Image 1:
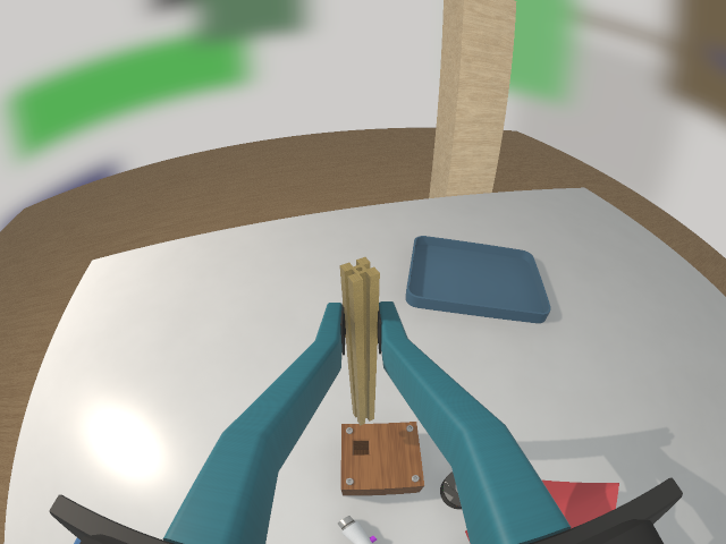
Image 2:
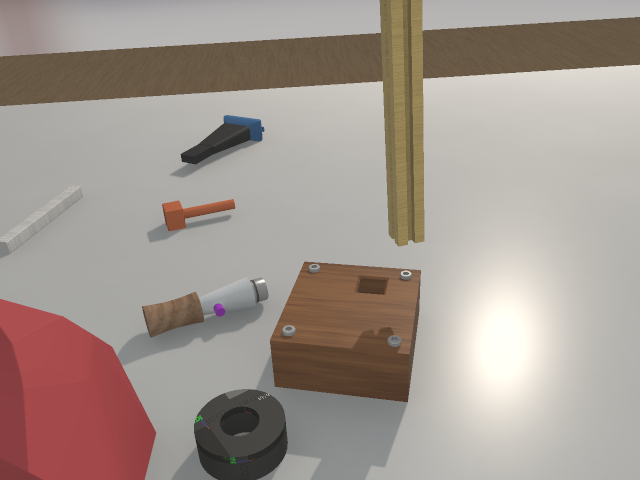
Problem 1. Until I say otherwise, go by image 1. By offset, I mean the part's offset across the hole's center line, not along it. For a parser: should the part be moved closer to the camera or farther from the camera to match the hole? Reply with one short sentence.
It should be moved closer to the camera.
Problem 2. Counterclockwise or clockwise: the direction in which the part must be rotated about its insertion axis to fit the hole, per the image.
clockwise
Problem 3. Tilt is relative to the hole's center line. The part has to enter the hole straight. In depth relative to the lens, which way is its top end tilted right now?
Toward the lens
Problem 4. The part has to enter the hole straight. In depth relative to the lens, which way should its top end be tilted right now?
Away from the lens
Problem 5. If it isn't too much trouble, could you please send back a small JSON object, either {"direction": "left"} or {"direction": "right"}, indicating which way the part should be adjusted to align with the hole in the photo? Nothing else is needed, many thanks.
{"direction": "left"}
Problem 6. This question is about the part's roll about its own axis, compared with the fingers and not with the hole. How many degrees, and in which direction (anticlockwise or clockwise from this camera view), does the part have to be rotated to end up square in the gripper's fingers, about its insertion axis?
27°, clockwise
